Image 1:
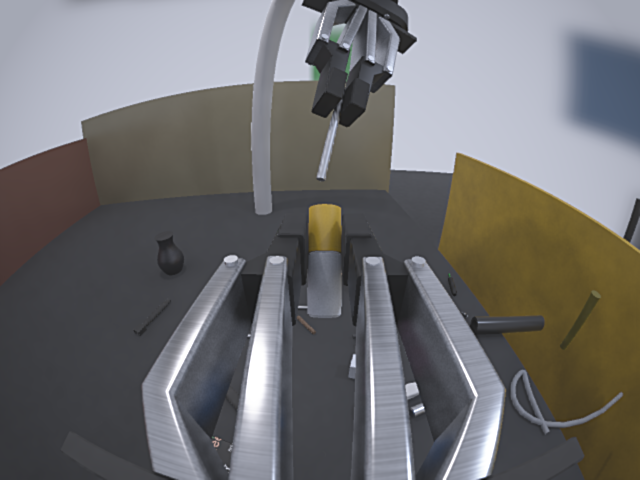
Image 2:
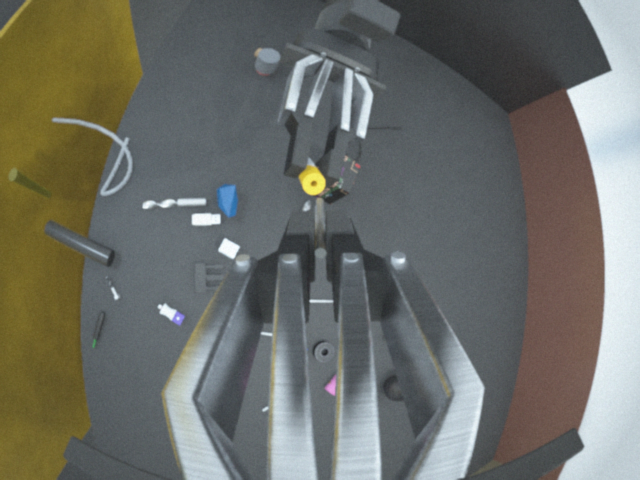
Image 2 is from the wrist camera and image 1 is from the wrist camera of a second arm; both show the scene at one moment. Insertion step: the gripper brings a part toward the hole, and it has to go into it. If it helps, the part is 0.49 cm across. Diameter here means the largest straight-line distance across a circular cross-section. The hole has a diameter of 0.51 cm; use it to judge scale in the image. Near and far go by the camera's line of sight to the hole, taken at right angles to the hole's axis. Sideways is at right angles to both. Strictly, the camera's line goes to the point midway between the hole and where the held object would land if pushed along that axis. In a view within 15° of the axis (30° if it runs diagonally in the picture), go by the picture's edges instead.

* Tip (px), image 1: (320, 179)
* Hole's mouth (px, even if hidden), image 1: (325, 209)
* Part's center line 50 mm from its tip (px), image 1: (338, 107)
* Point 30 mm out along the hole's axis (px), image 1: (325, 155)
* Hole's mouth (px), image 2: (314, 184)
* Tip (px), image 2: (319, 201)
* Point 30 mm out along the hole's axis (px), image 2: (323, 200)
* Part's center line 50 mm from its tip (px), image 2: (320, 236)
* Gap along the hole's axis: 18.1 mm
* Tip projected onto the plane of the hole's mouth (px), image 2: (314, 191)
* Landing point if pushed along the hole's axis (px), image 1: (320, 211)
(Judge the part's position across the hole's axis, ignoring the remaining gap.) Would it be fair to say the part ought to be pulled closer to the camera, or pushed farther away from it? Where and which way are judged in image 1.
pulled
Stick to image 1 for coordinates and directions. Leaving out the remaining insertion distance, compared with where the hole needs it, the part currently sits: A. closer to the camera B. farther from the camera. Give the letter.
B
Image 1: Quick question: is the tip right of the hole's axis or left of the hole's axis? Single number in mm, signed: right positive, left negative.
-2.3
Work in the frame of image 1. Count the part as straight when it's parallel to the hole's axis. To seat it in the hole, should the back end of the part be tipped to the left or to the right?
left
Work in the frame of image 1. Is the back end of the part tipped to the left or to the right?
right
